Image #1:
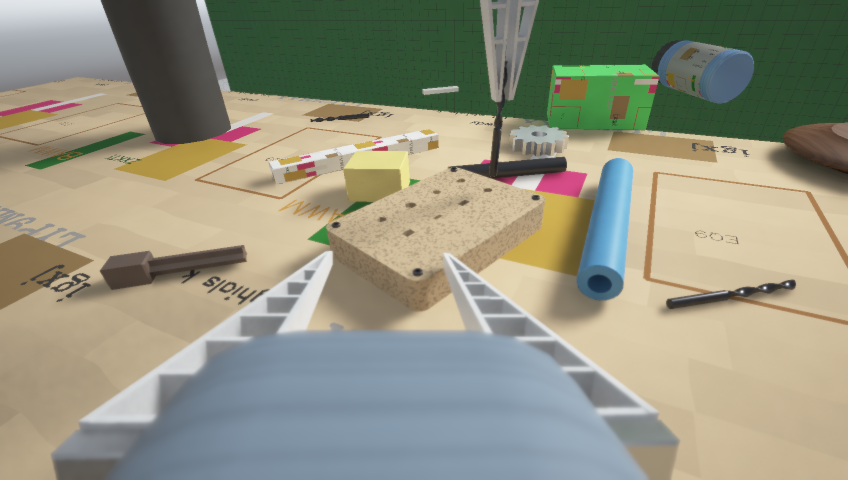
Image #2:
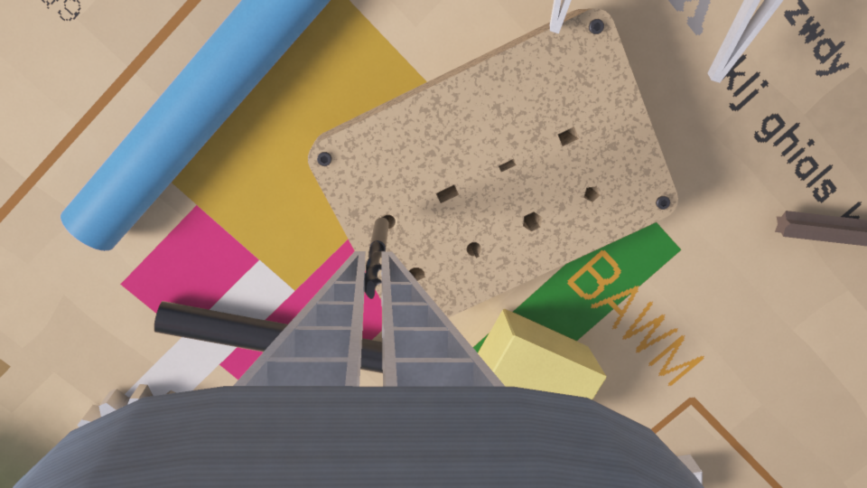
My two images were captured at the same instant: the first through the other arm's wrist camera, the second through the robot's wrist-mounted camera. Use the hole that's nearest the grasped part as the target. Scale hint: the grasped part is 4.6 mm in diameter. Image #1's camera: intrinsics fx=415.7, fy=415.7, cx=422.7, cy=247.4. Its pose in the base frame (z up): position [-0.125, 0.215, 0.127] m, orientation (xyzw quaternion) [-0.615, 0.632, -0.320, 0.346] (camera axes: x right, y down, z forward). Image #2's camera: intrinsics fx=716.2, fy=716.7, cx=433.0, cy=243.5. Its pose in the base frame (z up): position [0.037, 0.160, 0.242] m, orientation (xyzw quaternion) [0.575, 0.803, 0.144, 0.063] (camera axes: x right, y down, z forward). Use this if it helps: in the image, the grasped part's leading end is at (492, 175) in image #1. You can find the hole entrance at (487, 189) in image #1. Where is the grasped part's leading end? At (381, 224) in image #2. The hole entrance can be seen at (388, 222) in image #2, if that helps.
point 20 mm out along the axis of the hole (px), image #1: (488, 157)
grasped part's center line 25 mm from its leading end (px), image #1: (497, 133)
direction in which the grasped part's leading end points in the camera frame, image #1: [0.00, 0.82, 0.57]
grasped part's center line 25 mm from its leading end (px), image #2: (378, 246)
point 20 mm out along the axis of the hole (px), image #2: (388, 240)
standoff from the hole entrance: 9.6 mm
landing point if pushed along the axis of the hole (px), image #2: (381, 215)
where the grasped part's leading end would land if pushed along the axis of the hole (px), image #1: (492, 190)
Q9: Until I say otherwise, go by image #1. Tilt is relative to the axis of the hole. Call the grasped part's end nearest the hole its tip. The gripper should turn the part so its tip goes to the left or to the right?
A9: So the tip goes to the right.
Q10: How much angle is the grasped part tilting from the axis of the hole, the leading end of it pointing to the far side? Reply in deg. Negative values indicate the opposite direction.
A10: +1
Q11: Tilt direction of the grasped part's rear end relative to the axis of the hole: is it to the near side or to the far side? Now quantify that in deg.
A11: 1 degree to the near side
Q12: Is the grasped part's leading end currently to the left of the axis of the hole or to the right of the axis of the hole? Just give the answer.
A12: right
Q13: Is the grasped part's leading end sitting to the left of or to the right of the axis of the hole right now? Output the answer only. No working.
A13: right
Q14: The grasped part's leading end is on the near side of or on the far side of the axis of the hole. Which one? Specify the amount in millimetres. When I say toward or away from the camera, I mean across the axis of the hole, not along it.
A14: 0.9 mm to the near side
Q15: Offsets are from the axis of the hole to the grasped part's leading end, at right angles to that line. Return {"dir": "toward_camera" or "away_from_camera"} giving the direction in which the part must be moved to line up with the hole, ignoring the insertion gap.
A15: {"dir": "away_from_camera"}
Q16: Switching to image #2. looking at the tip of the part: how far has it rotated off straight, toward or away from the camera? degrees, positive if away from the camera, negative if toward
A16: +2°
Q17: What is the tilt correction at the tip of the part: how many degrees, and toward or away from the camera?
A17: 2° toward the camera
